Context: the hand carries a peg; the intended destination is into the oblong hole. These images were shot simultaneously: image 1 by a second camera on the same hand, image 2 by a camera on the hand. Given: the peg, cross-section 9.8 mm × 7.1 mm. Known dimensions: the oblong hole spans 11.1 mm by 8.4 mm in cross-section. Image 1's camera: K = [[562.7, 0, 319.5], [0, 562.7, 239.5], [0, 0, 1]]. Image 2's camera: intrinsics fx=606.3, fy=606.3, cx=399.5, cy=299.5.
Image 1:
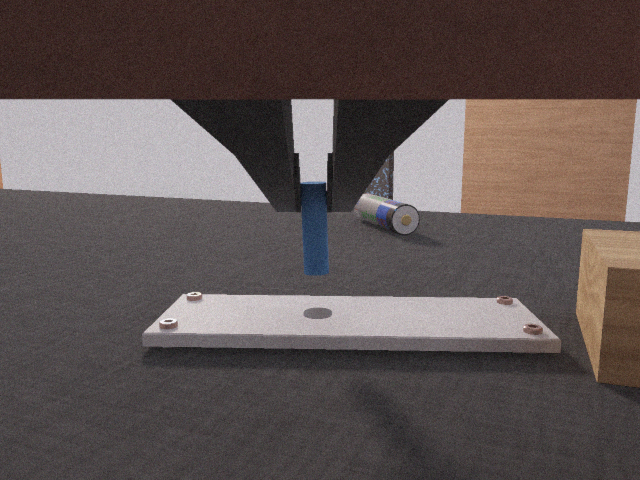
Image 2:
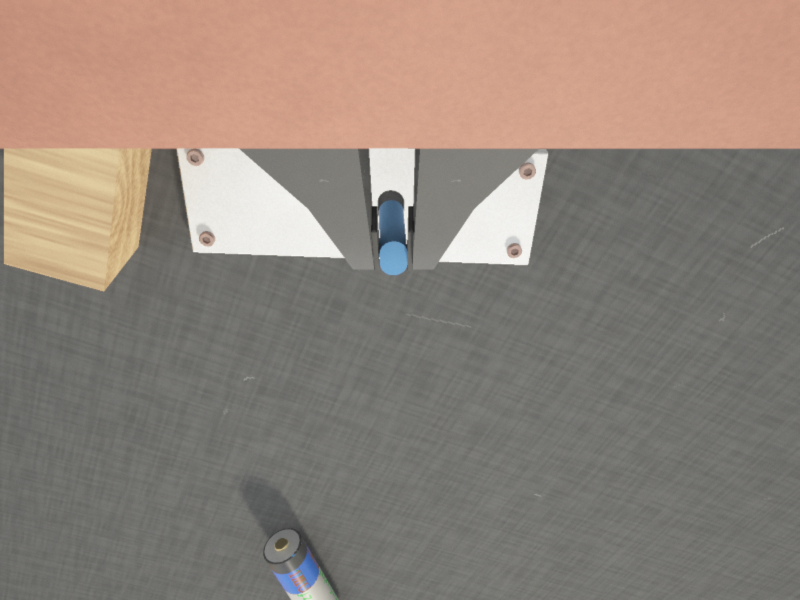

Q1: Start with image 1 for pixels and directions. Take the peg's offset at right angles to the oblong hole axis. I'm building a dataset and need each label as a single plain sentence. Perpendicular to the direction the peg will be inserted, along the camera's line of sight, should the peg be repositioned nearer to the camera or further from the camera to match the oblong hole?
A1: It should be repositioned further from the camera.

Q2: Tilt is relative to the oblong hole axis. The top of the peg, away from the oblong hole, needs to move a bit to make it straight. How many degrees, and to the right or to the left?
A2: 2° to the right

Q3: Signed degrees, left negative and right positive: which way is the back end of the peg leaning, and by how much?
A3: -2°

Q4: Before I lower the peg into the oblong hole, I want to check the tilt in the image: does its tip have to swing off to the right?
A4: No
